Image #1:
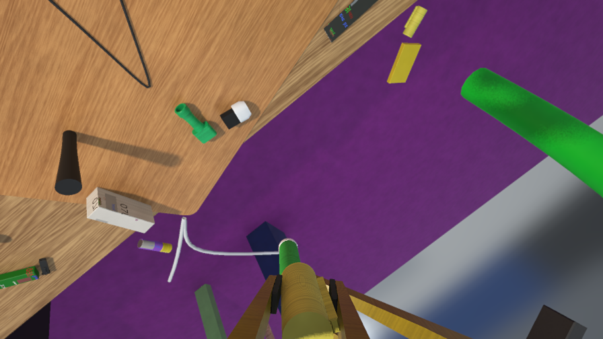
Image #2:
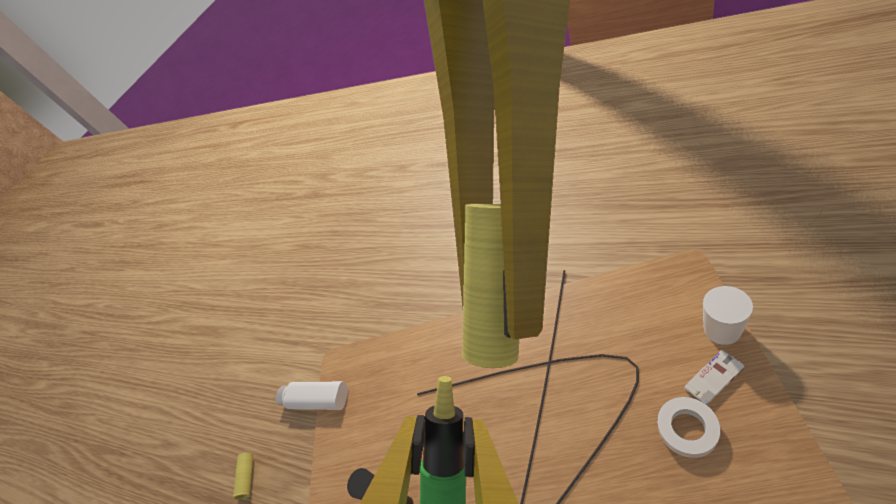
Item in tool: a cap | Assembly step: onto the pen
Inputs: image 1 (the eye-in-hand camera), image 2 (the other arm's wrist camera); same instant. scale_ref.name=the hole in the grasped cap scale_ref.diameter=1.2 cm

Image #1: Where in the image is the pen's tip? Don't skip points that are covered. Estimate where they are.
[294, 304]
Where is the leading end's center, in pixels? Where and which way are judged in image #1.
[298, 279]
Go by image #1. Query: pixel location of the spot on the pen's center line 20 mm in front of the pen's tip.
[298, 332]
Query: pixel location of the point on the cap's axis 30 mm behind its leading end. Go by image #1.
[305, 320]
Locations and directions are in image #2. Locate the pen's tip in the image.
[444, 379]
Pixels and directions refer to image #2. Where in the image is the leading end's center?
[490, 357]
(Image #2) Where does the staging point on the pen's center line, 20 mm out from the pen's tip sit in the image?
[446, 299]
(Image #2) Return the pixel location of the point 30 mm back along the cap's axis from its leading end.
[494, 239]
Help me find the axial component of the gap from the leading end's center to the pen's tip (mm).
4.1 mm
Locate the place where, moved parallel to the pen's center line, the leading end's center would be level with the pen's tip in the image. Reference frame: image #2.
[489, 372]
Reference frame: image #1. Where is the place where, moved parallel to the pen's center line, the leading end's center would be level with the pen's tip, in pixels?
[297, 275]
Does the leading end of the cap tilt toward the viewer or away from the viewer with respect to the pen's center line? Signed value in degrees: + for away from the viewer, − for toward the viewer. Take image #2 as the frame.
0
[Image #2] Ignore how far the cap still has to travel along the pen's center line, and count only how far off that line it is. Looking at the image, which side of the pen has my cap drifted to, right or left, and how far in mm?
Right, 11.1 mm
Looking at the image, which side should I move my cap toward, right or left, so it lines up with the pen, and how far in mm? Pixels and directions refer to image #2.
Left, 11.1 mm
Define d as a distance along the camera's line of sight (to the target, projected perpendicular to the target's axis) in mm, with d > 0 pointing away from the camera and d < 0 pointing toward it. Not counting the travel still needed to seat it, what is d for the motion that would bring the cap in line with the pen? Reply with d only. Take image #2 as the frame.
-5.0
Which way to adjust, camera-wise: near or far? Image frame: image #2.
Near.
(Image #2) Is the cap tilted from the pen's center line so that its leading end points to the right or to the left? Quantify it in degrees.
0°
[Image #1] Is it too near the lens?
Yes
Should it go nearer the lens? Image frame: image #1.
No
